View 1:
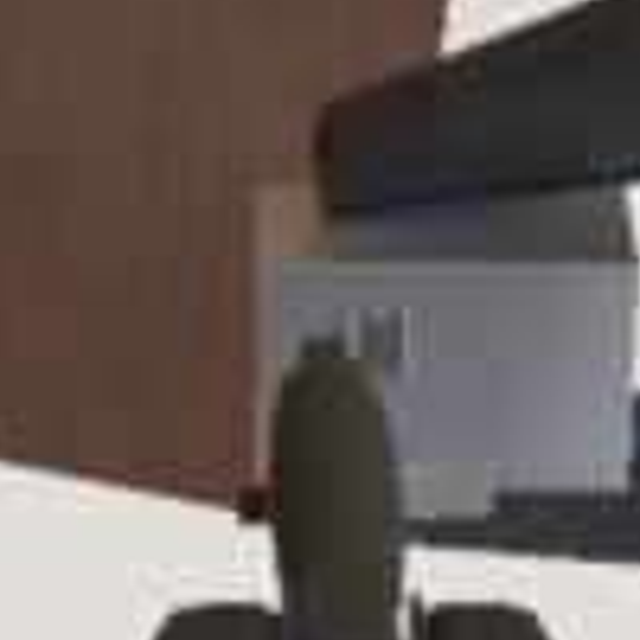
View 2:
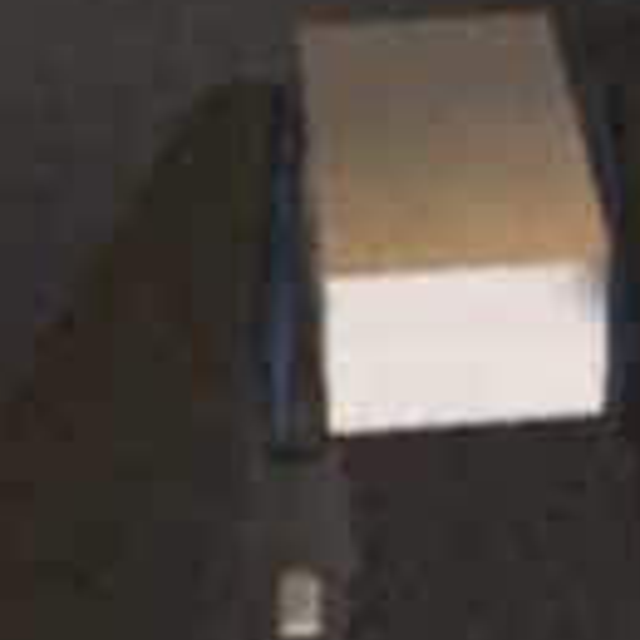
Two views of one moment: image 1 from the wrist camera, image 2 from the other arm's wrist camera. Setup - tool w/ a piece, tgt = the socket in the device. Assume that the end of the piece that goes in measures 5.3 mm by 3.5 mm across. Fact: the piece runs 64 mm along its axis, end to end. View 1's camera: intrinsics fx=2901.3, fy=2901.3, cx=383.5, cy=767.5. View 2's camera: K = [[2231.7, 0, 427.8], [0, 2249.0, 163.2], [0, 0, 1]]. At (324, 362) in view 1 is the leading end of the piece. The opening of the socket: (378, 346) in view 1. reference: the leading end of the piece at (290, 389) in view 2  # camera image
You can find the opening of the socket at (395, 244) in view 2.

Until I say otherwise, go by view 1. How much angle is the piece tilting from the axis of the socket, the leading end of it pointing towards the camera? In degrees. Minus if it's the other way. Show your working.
Leading end at (324, 362)
30 mm back along its center line: (340, 567)
If it were straight, that would be at (324, 568)
The difference has a component of 0.1 px towards the camera
At about 12.53 px/mm, that's 0.1 / 12.53 = 0.0 mm
Its tail end leans asin(0.0 / 30) = 0° that way
So: 0
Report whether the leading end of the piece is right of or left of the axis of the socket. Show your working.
Leading end at (324, 362), socket at (378, 346)
Gap along the axis ≈ 20.8 mm
Pushed straight in, it lands at (323, 245)
Its miss has a component of 52.6 px left
Scale that way ≈ 11.99 px/mm
Offset = 52.6 / 11.99 = 4.4 mm
So: Left
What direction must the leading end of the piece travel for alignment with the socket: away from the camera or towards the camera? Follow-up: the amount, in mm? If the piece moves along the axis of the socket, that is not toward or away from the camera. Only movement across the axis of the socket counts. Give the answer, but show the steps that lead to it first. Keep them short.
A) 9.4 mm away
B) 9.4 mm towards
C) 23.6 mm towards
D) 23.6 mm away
View 1: leading end at (324, 362), socket at (378, 346)
View 2: leading end at (290, 389), socket at (395, 244)
Let g be the gap along the axis, d the offset away from view 1's camera, and s the offset to the right in view 1
s ≈ -4.4 mm
In view 1 it looks 1.1 mm out along the axis: 0.46 g + 0.89 d + 0.02 s = 1.1
In view 2 it looks 13.4 mm out along the axis: 0.76 g - 0.05 d + 0.65 s = 13.4
Solving: g = 20.8 mm, d = -9.4 mm
So: A
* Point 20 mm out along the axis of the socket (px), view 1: (382, 463)
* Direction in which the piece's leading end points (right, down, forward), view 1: [-0.05, -0.58, 0.81]
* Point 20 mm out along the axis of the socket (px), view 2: (395, 410)
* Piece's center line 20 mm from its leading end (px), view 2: (297, 541)
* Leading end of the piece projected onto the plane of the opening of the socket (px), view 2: (283, 217)
